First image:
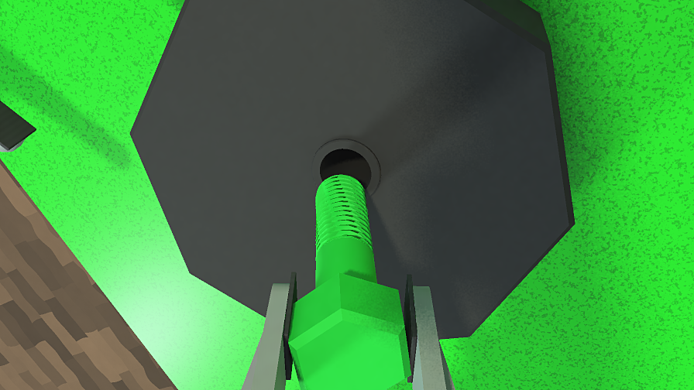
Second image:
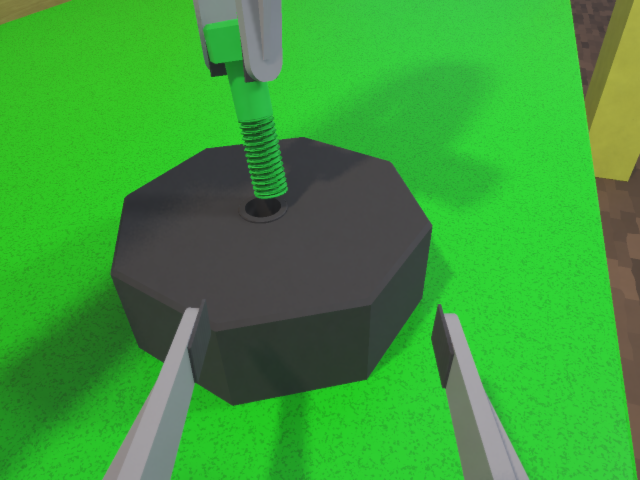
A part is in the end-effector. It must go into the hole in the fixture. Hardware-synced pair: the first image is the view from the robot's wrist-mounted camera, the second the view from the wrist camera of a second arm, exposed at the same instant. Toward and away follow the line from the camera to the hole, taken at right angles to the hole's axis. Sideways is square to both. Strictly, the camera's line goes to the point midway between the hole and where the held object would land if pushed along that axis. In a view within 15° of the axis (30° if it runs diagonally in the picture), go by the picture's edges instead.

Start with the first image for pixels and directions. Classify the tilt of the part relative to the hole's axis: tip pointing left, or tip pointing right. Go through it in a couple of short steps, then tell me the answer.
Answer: Tip at (340, 195)
50 mm back along its center line: (347, 294)
If it were straight, that would be at (299, 286)
The difference has a component of 47.1 px right
At about 4.04 px/mm, that's 47.1 / 4.04 = 11.7 mm
Its back end leans asin(11.7 / 50) = 14° that way, so its tip points left
Final answer: Left
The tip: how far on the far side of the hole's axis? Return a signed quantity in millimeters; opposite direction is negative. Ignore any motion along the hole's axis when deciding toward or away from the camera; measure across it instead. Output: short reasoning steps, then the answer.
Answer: The first image: tip at (340, 195), hole at (345, 173)
The second image: tip at (271, 192), hole at (262, 206)
Let g be the gap along the axis, d the offset away from the first image's camera, and s the offset to the right in the first image
s ≈ 1.7 mm
In the first image it looks 7.0 mm out along the axis: 0.46 g + 0.89 d - 0.01 s = 7.0
In the second image it looks 6.0 mm out along the axis: 0.83 g + 0.1 d + 0.55 s = 6.0
Solving: g = 5.5 mm, d = 5.0 mm
Final answer: 5.0
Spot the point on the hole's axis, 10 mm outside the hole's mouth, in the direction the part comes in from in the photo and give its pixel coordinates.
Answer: (338, 186)
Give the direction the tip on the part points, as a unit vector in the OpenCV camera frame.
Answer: [-0.04, -0.49, 0.87]
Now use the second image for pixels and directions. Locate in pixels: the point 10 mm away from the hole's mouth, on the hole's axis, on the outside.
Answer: (260, 188)
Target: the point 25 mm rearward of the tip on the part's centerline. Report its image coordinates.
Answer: (260, 139)
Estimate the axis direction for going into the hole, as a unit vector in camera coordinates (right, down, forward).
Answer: [0.03, 0.78, 0.62]
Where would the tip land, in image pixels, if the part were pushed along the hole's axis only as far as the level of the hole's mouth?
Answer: (272, 202)
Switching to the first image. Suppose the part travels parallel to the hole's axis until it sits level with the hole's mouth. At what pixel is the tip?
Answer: (344, 187)
